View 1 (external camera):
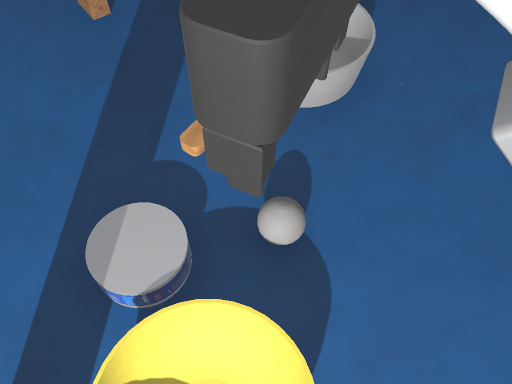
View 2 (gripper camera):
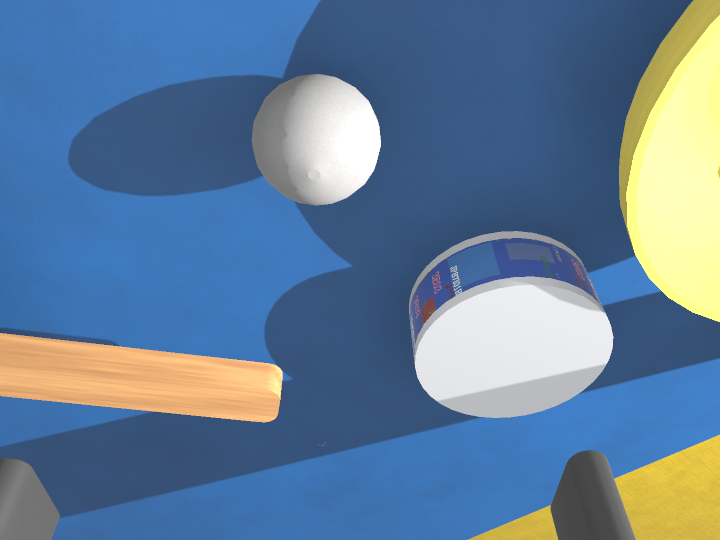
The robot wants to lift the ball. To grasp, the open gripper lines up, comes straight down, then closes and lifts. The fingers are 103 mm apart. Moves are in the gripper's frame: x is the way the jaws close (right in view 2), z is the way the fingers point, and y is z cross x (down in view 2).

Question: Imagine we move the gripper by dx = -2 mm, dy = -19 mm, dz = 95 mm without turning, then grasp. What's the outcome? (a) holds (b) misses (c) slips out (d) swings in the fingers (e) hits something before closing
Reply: b
